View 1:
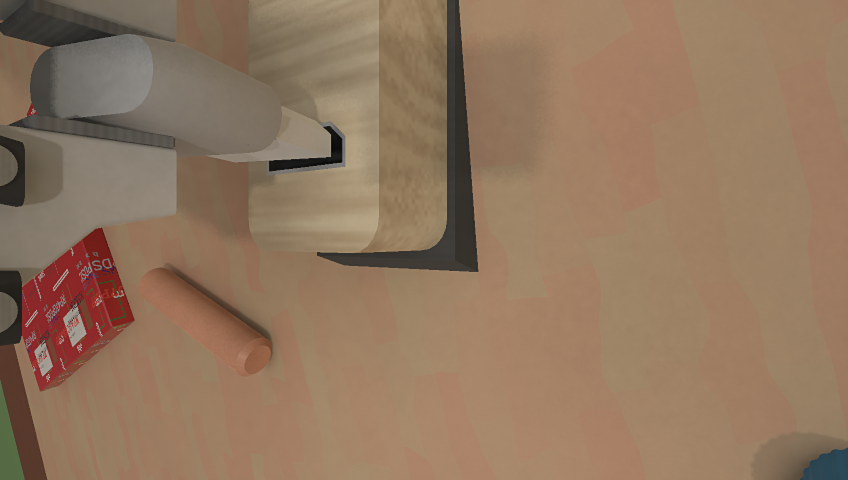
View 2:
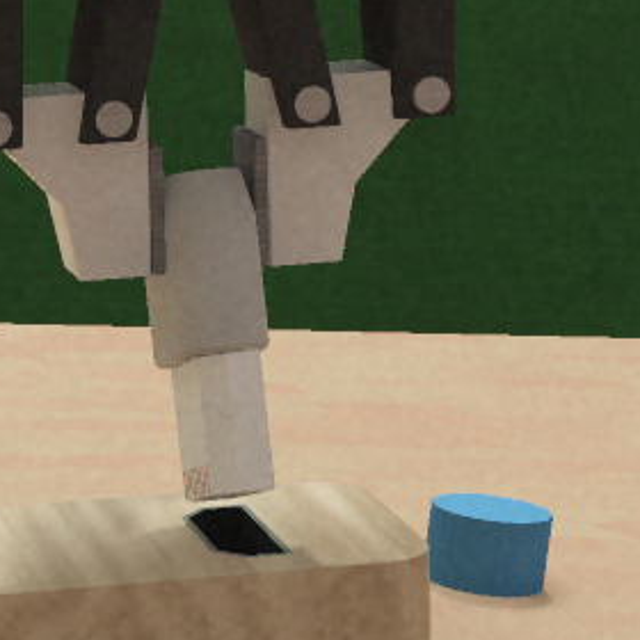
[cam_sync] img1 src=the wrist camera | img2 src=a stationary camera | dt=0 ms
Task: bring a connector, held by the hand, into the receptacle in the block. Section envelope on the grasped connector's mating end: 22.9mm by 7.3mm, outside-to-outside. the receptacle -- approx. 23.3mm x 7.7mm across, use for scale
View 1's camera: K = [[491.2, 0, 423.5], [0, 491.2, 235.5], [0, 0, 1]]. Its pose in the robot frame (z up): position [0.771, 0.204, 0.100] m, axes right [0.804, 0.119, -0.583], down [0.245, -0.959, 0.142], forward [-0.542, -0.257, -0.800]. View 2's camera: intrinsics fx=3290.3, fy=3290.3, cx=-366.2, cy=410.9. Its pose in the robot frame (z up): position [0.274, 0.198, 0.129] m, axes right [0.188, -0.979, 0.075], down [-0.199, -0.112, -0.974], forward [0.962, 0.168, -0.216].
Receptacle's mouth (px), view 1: [303, 149]
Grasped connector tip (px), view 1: [282, 142]
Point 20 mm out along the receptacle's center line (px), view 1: [214, 133]
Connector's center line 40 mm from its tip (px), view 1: [93, 80]
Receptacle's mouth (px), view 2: [232, 531]
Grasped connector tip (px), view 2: [226, 496]
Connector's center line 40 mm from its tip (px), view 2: [192, 186]
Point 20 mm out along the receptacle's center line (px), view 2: [228, 379]
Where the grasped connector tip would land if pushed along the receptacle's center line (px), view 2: [227, 533]
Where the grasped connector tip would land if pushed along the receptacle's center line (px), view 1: [301, 145]

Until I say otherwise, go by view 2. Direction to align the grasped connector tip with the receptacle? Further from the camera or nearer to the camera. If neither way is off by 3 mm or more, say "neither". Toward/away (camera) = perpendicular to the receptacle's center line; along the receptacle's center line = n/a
neither

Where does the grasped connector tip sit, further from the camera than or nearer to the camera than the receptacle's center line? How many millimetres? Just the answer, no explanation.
Nearer, 1 mm

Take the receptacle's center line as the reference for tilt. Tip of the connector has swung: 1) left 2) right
2

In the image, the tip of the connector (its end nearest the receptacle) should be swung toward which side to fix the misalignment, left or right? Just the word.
left

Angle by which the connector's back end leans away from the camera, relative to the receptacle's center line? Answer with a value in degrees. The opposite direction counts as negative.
16

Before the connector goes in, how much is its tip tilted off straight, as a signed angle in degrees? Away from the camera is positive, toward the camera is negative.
-16°

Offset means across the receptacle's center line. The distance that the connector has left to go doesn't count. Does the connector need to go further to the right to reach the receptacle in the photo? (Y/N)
Y

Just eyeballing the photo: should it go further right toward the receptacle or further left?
It should go further right.

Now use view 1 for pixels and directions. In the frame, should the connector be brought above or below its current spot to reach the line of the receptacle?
Below

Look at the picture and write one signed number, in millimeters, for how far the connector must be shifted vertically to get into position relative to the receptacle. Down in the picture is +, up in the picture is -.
+1 mm
